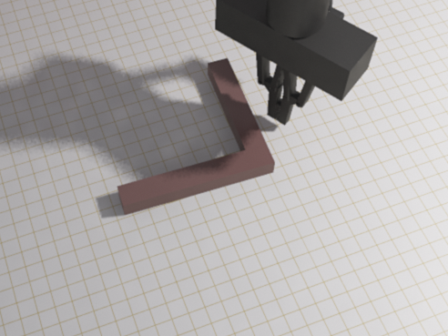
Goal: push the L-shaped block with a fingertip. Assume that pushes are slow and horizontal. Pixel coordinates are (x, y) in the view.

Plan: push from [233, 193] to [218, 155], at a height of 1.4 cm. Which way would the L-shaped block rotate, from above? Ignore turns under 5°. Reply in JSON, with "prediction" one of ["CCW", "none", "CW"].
{"prediction": "none"}
